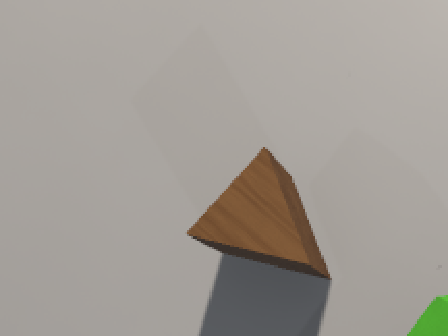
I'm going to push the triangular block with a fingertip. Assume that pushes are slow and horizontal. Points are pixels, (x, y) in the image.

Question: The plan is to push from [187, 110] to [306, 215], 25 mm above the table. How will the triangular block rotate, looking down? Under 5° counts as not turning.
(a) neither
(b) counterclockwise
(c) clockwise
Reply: c
